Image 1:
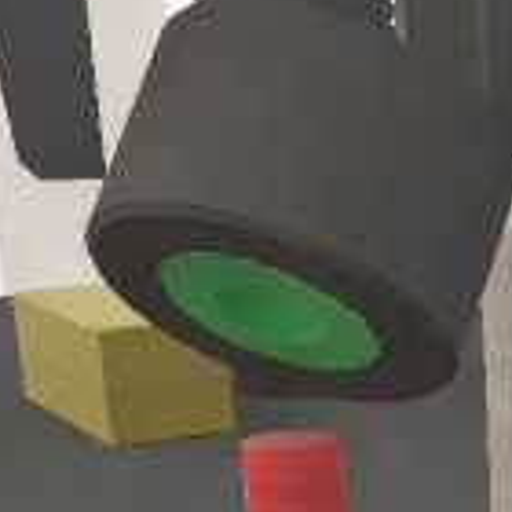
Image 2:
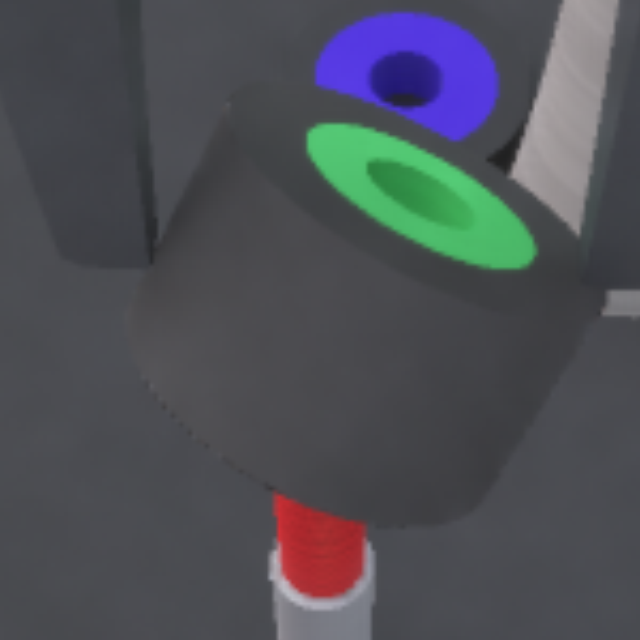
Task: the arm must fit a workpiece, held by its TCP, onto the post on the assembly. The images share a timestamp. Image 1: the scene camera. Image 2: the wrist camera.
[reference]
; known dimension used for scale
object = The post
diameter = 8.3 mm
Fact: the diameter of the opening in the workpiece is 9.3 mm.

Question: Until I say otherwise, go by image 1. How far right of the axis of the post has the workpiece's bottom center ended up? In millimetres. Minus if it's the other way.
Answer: -1
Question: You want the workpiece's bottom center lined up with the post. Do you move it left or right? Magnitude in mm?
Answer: 1 mm right
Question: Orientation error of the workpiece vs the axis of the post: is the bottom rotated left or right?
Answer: Left
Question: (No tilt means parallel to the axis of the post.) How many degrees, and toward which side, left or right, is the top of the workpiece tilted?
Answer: 23 degrees, right
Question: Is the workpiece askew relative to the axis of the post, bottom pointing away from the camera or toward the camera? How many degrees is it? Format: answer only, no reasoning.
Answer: 32° toward
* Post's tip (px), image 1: (289, 440)
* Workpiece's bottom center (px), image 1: (269, 314)
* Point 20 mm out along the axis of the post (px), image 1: (265, 200)
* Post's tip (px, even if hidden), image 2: (319, 446)
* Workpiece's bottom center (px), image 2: (308, 398)
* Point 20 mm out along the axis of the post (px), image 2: (316, 321)
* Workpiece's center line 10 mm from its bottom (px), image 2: (364, 296)
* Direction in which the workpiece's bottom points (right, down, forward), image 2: [-0.47, 0.83, 0.30]
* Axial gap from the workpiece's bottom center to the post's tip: 11 mm
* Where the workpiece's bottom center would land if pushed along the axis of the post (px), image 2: (310, 461)
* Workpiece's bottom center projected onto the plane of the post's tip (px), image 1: (283, 444)
